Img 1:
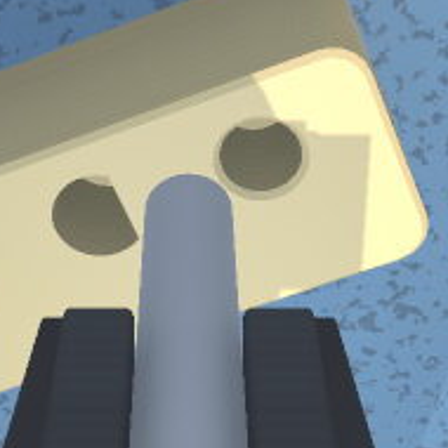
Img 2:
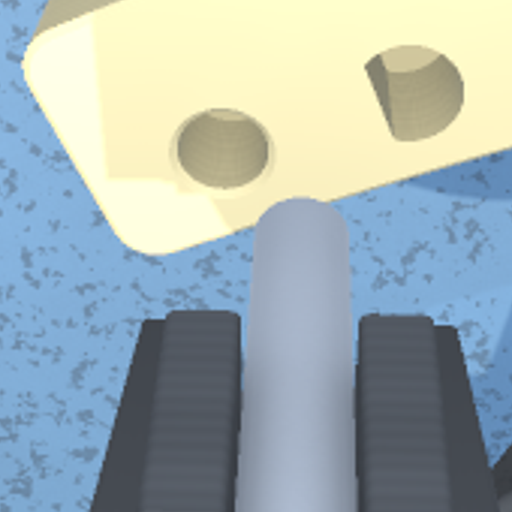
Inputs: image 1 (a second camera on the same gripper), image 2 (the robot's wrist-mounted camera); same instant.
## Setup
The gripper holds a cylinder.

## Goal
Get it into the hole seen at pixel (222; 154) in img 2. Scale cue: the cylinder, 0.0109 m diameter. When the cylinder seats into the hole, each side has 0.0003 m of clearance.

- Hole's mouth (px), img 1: [261, 159]
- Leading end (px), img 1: [188, 211]
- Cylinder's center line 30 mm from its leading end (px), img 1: [188, 381]
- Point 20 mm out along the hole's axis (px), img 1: [271, 244]
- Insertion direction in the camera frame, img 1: [0.00, -0.36, 0.93]
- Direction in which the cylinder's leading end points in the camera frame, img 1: [0.00, -0.36, 0.93]
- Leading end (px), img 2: [301, 236]
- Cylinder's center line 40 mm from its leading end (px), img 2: [296, 494]
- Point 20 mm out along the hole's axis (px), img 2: [211, 248]
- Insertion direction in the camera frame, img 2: [0.03, -0.72, 0.69]
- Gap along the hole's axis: 15.3 mm
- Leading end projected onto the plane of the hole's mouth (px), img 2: [302, 166]
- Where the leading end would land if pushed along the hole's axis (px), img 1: [188, 149]
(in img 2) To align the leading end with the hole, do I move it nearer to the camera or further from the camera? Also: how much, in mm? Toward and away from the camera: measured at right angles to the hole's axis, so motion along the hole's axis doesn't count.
Nearer, 0.9 mm
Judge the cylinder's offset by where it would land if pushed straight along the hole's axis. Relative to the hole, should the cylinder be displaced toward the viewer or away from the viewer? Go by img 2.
Toward the viewer
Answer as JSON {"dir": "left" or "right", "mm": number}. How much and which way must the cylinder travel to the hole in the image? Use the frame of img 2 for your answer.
{"dir": "left", "mm": 10.1}
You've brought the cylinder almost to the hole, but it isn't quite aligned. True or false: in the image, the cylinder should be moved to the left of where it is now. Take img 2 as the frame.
True
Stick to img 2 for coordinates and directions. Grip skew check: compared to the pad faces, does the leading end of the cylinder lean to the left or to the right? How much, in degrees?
0°
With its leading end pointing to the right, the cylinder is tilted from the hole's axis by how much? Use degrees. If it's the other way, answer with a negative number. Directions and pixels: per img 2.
0
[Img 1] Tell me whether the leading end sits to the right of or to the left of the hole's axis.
Left
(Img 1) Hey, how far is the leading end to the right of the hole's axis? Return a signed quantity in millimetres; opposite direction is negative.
-9.9
